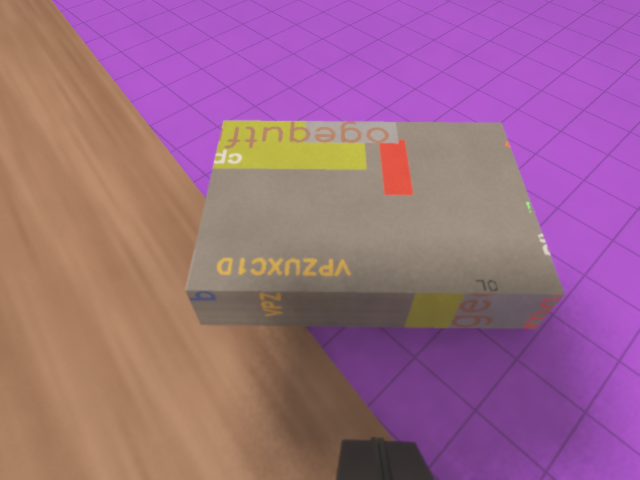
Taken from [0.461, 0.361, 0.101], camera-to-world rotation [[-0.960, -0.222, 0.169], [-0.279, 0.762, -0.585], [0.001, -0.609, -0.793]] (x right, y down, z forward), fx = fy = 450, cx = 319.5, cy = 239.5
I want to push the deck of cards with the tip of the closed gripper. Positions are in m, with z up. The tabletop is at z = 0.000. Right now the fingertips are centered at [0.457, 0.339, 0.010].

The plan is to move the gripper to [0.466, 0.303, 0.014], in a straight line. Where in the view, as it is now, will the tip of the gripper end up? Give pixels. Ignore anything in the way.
[371, 276]

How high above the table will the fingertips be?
0.014 m

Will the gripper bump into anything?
Yes

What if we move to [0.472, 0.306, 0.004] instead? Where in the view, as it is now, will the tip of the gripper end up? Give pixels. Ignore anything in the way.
[337, 302]

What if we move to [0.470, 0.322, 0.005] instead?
[332, 362]
